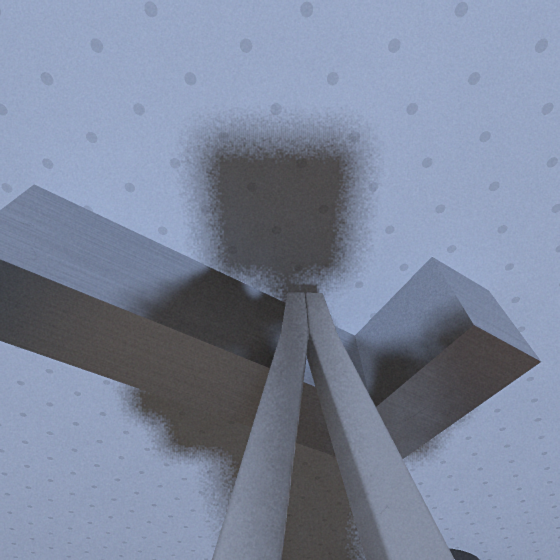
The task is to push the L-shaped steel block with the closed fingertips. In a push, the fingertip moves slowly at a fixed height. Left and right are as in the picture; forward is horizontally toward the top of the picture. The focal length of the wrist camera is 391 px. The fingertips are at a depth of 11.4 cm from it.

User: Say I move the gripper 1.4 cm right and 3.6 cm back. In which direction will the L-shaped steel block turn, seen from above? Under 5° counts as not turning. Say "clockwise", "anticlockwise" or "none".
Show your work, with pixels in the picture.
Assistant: The push goes from (304, 306) to (342, 387).
In the picture, it goes mostly down.
The center of mass is at (275, 346).
The push's line passes right of the center of mass.
Pushing down, right of the center of mass, turns it clockwise.
Answer: clockwise

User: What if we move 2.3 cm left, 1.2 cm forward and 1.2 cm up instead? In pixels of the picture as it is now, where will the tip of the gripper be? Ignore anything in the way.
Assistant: (215, 300)

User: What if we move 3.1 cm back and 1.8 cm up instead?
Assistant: (304, 425)

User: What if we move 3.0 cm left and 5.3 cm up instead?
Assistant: (156, 497)

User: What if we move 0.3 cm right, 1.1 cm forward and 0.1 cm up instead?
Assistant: (317, 276)
